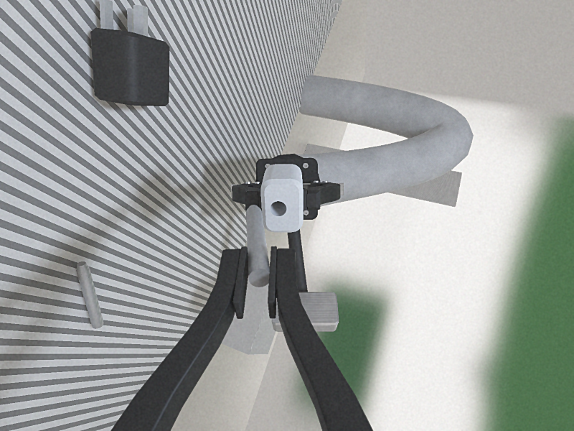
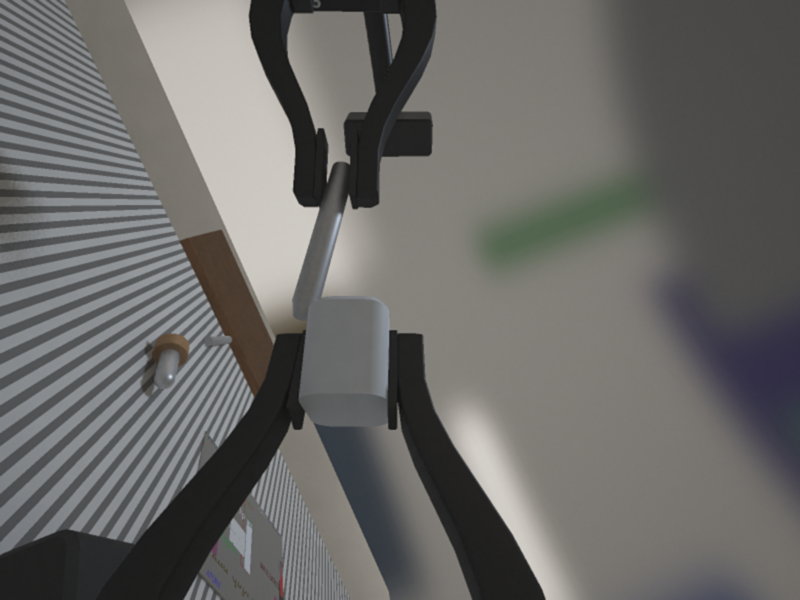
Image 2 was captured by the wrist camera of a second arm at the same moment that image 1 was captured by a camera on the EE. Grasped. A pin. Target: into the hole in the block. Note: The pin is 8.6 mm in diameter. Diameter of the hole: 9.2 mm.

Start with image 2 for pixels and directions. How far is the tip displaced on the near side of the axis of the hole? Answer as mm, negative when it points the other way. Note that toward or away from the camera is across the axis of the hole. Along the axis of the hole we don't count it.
-3

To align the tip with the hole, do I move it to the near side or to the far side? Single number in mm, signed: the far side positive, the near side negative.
-3

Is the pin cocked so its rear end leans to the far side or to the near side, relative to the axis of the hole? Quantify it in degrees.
near side, 2°

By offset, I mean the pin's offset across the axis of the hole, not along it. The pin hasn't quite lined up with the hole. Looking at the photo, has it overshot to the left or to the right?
It has overshot to the left.

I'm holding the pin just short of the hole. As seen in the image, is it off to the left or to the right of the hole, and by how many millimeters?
To the left, 13 mm

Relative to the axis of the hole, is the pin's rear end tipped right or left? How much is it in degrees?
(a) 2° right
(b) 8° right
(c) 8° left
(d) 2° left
b

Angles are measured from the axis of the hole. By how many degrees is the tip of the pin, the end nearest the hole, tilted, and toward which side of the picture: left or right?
8° to the left

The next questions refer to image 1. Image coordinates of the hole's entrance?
(278, 208)

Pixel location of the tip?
(253, 209)

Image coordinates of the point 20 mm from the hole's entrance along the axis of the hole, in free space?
(276, 225)

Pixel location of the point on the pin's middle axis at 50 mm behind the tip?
(258, 259)

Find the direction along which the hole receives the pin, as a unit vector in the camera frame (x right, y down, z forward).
[0.02, -0.43, 0.90]

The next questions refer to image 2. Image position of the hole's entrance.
(345, 318)

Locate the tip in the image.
(301, 317)

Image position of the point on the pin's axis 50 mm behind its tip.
(335, 195)

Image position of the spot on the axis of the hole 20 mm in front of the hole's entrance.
(349, 264)

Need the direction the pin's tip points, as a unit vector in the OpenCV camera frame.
[-0.15, 0.87, -0.48]

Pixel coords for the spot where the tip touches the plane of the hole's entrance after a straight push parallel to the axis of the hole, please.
(301, 318)

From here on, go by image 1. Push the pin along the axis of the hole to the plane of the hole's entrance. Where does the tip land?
(253, 208)

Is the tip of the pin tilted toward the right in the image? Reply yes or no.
no

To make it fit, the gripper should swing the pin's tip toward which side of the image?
Right
